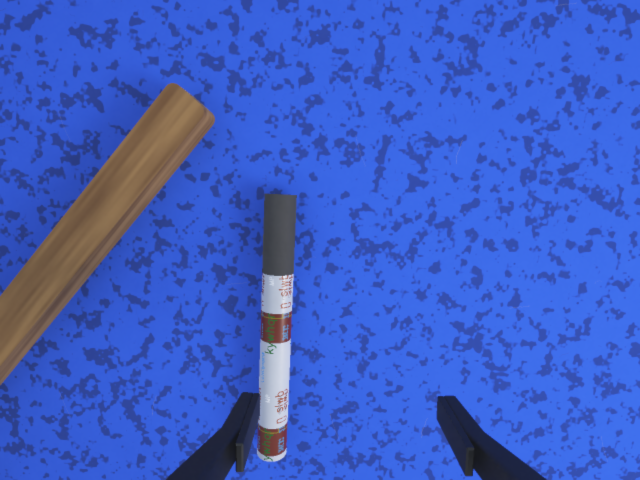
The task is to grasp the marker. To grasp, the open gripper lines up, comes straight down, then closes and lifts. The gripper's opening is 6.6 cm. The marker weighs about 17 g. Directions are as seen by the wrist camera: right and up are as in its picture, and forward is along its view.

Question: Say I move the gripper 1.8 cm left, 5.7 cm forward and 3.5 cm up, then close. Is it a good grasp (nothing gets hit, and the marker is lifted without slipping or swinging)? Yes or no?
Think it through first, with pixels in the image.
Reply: Open fingertips: (243, 290) and (368, 292)
Their height above the table: 0.5 cm
Way in: clear.
The fingers overlap it by 1.1 cm from their tips.
Width at the pads: 1.7 cm
Once gripped, the pads press on it about 10° from head-on.
Weight: about 17 g
Center of mass: (276, 327), 1.9 cm horizontally from the middle of where it's gripped
The pads can hold that.
Answer: Yes
